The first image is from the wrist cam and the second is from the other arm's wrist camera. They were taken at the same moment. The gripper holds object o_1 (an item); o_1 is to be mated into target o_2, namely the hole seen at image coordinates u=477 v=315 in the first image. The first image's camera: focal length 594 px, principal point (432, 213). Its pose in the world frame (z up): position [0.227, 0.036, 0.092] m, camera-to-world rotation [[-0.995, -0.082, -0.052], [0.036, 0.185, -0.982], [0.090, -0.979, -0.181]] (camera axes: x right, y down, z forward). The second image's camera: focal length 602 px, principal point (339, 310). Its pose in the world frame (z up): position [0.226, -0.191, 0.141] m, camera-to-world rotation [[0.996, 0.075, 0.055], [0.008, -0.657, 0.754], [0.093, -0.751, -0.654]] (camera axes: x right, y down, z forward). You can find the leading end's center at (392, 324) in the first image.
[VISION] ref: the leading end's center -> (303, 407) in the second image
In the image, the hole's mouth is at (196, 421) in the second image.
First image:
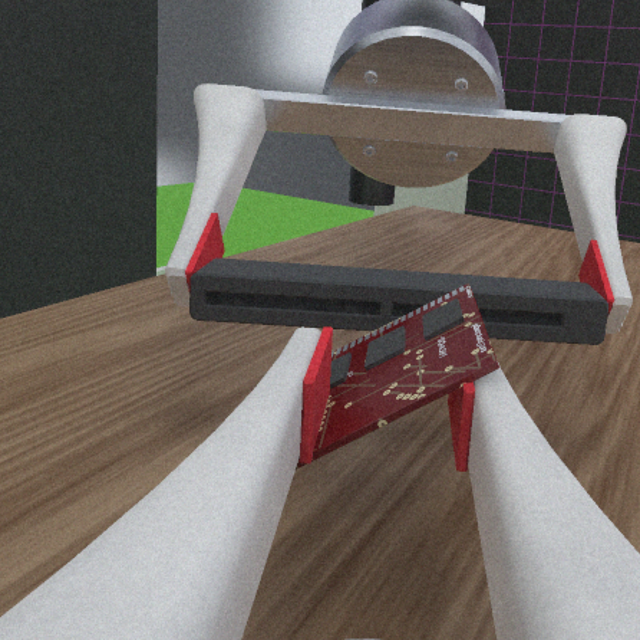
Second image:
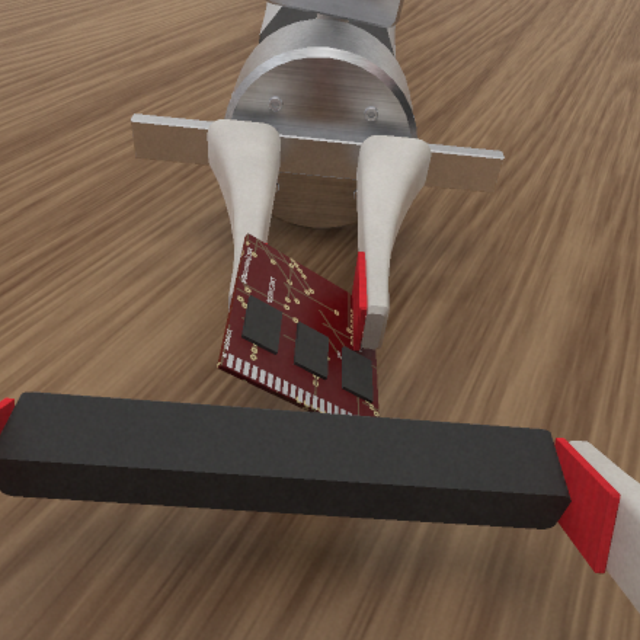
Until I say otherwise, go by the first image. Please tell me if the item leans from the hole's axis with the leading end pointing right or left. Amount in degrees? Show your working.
Leading end at (392, 324)
30 mm back along its center line: (388, 377)
If it were straight, that would be at (388, 377)
The difference has a component of 0.2 px right
At about 5.03 px/mm, that's 0.2 / 5.03 = 0.0 mm
Its rear end leans asin(0.0 / 30) = 0° that way
Final answer: 0°
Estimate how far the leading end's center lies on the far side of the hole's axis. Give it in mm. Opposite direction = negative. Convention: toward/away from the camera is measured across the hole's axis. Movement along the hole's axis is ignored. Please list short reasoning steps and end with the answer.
The first image: leading end at (392, 324), hole at (477, 315)
The second image: leading end at (303, 407), hole at (196, 421)
Let g be the gap along the axis, d the offset away from the first image's camera, and s the offset to the right in the first image
s ≈ -21.9 mm
In the first image it looks -4.7 mm out along the axis: 0.35 g + 0.92 d + 0.19 s = -4.7
In the second image it looks 7.2 mm out along the axis: 0.81 g - 0.59 d + 0.01 s = 7.2
Solving: g = 6.8 mm, d = -3.2 mm
Final answer: -3.2
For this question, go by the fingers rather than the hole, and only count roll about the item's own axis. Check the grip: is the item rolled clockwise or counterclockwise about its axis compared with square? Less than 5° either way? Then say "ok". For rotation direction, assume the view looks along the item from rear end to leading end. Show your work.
Across its leading end, its midline runs from (317, 362) to (468, 286)
Square in the fingers, that would run from (306, 319) to (477, 329)
So it's rolled about 32° counterclockwise
Final answer: counterclockwise
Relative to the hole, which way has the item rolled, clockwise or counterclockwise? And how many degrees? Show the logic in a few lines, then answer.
Across its leading end, its midline runs from (317, 362) to (468, 286)
Matched to the hole, that would run from (306, 319) to (477, 329)
So it's rolled about 32° counterclockwise
Final answer: 32° counterclockwise
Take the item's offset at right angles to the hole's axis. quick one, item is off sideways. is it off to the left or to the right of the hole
to the left
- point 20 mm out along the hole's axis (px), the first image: (487, 344)
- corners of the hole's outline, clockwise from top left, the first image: (392, 303), (563, 314), (561, 327), (391, 316)
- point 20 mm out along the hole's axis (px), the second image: (212, 352)
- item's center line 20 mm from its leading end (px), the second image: (307, 342)
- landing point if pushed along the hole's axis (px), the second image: (301, 432)
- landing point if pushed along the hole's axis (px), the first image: (393, 315)
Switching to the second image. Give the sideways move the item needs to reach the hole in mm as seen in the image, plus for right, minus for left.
-22.1 mm
